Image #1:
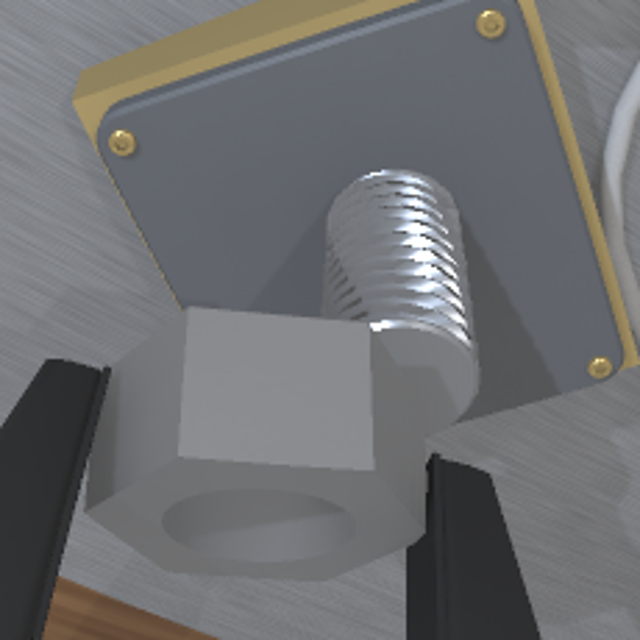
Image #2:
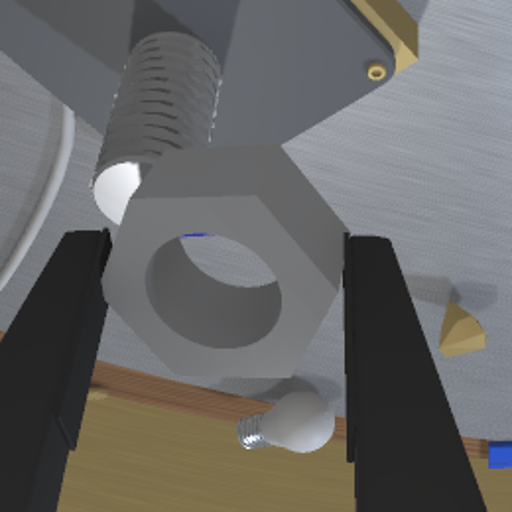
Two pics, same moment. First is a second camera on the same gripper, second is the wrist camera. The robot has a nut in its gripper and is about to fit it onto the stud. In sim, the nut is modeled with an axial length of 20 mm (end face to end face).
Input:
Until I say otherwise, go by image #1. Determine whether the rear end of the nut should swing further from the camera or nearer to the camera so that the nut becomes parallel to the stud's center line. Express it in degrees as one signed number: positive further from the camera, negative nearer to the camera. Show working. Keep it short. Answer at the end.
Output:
If it were straight, the nut would be seen about 41° from end-on
It's seen about 61° from end-on
Its rear end leans 61 - 41 = 20° further from the camera, so its leading end points nearer to the camera
So: -20
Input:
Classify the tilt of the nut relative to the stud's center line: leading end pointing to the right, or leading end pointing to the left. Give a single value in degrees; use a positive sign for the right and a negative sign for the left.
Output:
-2
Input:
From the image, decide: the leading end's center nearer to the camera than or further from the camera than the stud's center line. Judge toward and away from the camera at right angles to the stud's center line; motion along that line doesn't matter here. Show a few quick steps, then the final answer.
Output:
Image #1: leading end at [262, 389], stud at [399, 386]
Image #2: leading end at [238, 235], stud at [144, 199]
Let g be the gap along the axis, d the offset away from image #1's camera, and s the offset to the right in image #1
s ≈ -19.1 mm
In image #1 it looks 0.0 mm out along the axis: 0.65 g + 0.76 d + 0.07 s = 0.0
In image #2 it looks 2.9 mm out along the axis: 0.75 g - 0.56 d + 0.36 s = 2.9
Solving: g = 8.8 mm, d = -5.7 mm
So: nearer
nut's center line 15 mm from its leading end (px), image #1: [259, 489]
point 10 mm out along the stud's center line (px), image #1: [400, 432]
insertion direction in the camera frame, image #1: [-0.02, -0.47, 0.88]
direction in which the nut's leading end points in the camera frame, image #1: [-0.04, -0.75, 0.66]
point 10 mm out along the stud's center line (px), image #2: [137, 236]
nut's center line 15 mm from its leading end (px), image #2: [219, 277]
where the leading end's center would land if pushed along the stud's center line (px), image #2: [241, 202]
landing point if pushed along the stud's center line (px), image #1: [266, 349]
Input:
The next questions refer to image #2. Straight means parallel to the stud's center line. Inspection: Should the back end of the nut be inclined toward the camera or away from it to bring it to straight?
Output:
The back end should be inclined 17° away from the camera.
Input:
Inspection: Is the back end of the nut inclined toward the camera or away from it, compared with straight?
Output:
The back end is inclined 17° toward the camera.
